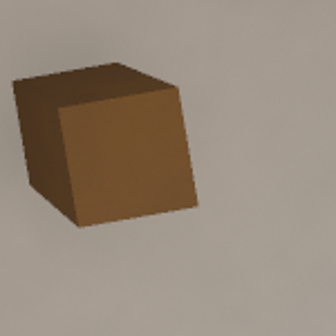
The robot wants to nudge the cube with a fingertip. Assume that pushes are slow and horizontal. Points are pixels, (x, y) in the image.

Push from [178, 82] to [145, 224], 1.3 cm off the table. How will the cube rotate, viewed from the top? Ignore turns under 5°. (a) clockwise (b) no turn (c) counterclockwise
a
